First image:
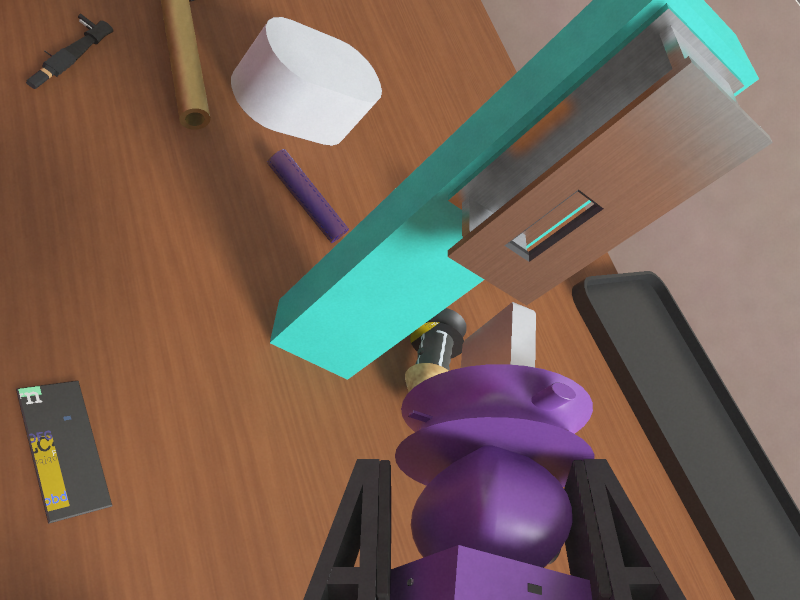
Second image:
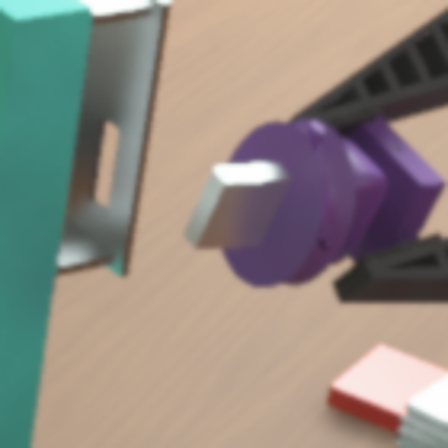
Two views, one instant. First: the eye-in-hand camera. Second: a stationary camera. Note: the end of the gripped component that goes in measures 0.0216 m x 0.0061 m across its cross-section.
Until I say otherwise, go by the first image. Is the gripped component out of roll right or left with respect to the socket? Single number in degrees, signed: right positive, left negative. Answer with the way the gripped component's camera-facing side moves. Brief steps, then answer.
Across its tip, its midline runs from [487, 321] to [508, 330]
Matched to the socket, that would run from [488, 320] to [506, 331]
So it's rolled about 11° left
Answer: -11
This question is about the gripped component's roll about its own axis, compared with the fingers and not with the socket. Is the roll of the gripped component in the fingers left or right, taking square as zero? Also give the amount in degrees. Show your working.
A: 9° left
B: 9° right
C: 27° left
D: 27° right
Across its tip, its midline runs from [487, 321] to [508, 330]
Square in the fingers, that would run from [485, 324] to [510, 327]
So it's rolled about 27° right
Answer: D
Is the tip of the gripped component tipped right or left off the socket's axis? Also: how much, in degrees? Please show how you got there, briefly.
Tip at [497, 326]
50 mm back along its center line: [486, 543]
If it were straight, that would be at [508, 535]
The difference has a component of 24.9 px left
At about 5.29 px/mm, that's 24.9 / 5.29 = 4.7 mm
Its tail end leans asin(4.7 / 50) = 5° that way, so its tip points right
Answer: 5° right
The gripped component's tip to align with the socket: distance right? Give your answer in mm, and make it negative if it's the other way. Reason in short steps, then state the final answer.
Tip at [497, 326], socket at [552, 227]
Gap along the axis ≈ 26.4 mm
Pushed straight in, it lands at [493, 246]
Its miss has a component of 60.3 px left
Scale that way ≈ 3.99 px/mm
Offset = 60.3 / 3.99 = 15.1 mm
Answer: 15.1
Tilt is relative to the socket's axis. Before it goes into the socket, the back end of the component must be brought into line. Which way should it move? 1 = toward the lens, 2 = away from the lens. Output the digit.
1
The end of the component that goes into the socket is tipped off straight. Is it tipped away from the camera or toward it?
toward
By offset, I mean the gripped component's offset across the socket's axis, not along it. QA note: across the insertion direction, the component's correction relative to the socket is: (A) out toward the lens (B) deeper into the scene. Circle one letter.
A
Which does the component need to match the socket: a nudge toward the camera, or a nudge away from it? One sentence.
It needs a nudge toward the camera.
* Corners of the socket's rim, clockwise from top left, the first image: [509, 245], [578, 194], [598, 209], [529, 258]
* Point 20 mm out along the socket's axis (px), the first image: [560, 287]
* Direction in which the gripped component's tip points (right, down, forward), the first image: [0.12, -0.82, 0.56]
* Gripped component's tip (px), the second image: [203, 209]
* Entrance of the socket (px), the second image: [112, 163]
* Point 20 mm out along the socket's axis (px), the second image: [176, 151]
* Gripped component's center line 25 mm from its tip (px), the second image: [276, 204]
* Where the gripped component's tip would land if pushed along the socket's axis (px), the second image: [119, 226]
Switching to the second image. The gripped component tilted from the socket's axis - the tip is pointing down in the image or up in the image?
Up
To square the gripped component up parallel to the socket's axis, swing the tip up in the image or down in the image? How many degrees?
6° down
